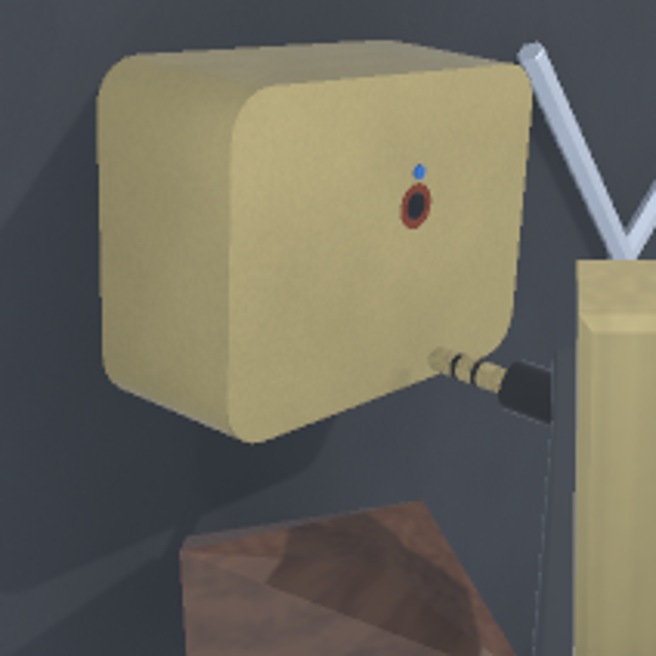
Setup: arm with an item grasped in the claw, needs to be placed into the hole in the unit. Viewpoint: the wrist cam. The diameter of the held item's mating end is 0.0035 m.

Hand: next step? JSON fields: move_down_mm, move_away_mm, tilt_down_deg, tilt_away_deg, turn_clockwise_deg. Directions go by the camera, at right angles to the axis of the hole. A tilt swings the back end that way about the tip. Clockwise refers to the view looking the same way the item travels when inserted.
{"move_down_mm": -19.1, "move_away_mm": -9.9, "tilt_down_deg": 0, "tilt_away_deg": 0, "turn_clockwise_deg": 0}

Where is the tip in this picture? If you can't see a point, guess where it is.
(434, 357)

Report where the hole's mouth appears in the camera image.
(415, 206)

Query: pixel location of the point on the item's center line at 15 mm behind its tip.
(520, 387)

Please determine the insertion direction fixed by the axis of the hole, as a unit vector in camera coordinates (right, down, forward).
[-0.82, -0.28, 0.50]

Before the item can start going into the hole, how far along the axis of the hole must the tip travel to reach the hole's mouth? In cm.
0.3 cm

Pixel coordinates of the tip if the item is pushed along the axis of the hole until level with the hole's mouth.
(416, 351)
